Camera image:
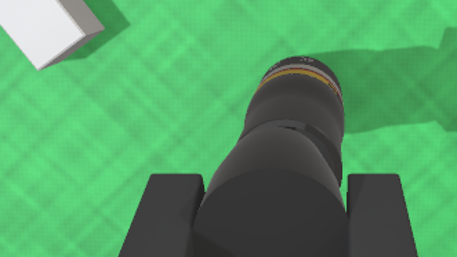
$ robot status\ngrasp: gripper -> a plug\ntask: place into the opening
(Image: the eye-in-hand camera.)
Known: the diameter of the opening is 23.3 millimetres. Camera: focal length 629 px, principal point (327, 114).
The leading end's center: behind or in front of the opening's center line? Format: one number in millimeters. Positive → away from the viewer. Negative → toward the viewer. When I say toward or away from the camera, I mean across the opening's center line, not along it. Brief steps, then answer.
Leading end at (275, 172), opening at (285, 173)
Gap along the axis ≈ 32.0 mm
Pushed straight in, it lands at (286, 126)
Its miss has a component of 45.7 px toward the viewer
Scale that way ≈ 4.02 px/mm
Offset = 45.7 / 4.02 = 11.4 mm
Answer: -11.4
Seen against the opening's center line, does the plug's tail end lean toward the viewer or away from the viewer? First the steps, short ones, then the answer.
If it were straight, the plug would be seen about 20° from end-on
It's seen about 26° from end-on
Its tail end leans 26 - 20 = 6° away from the viewer, so its leading end points toward the viewer
Answer: away
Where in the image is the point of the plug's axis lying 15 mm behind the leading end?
(273, 212)
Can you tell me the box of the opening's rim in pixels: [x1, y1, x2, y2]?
[237, 126, 334, 218]
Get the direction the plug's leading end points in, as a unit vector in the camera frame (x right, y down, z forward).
[-0.06, -0.35, 0.94]
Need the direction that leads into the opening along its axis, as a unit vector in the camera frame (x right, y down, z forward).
[0.00, -0.25, 0.97]
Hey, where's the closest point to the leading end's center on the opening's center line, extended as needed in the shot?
(274, 230)
